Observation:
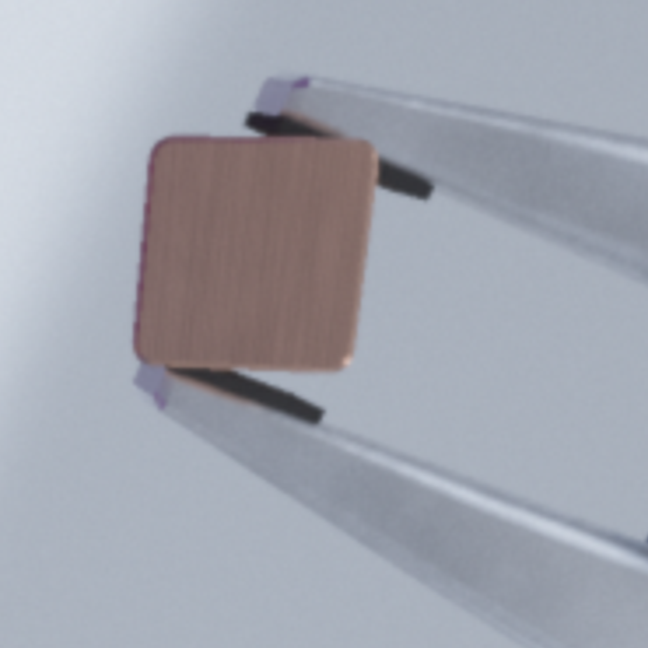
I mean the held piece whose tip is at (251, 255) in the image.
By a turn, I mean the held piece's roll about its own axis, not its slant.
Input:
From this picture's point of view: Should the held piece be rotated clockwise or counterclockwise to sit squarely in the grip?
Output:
clockwise
